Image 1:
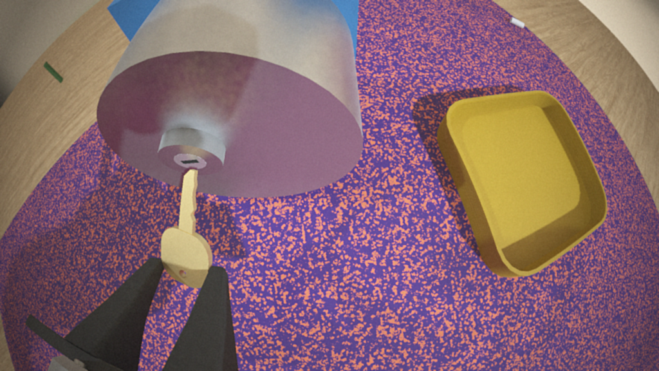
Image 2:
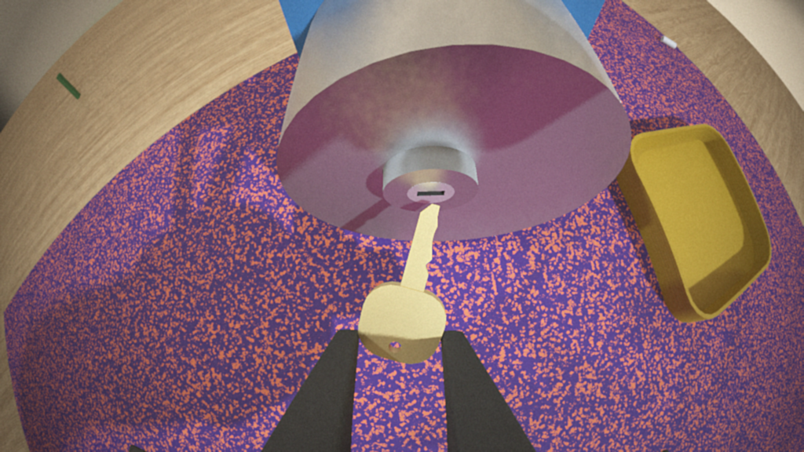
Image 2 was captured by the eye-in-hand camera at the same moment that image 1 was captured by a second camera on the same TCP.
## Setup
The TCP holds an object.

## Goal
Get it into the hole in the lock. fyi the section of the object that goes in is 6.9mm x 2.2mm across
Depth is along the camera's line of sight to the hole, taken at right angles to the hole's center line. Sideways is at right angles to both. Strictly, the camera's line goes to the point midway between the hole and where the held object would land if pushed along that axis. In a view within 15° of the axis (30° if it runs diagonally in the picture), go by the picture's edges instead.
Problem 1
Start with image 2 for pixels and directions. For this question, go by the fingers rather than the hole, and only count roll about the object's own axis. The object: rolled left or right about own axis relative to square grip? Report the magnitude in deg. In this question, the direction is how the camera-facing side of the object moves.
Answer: 6° left

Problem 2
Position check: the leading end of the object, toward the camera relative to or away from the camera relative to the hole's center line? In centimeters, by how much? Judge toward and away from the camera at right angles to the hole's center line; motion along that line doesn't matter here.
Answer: 0.2 cm away

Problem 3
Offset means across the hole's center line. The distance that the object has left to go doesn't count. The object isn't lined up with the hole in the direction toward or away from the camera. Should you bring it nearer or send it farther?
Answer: Nearer

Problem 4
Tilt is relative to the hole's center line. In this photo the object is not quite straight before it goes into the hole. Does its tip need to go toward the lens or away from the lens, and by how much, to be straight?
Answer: Away from the lens, 28°

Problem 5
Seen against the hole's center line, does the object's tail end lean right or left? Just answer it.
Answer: Left

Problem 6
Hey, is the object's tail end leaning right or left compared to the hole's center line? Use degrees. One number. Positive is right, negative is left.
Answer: -19
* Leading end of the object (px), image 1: (193, 170)
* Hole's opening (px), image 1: (189, 161)
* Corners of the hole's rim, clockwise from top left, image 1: (180, 160), (196, 159), (199, 162), (183, 163)
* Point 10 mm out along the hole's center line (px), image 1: (185, 187)
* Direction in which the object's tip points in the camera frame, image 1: [0.26, -0.95, -0.16]
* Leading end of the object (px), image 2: (435, 205)
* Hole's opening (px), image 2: (430, 193)
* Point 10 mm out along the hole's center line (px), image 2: (432, 227)
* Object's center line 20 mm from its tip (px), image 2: (416, 272)
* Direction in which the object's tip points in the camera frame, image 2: [0.26, -0.95, -0.16]
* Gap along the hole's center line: 0.3 cm
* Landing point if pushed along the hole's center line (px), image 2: (435, 196)
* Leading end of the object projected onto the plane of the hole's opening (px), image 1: (195, 163)
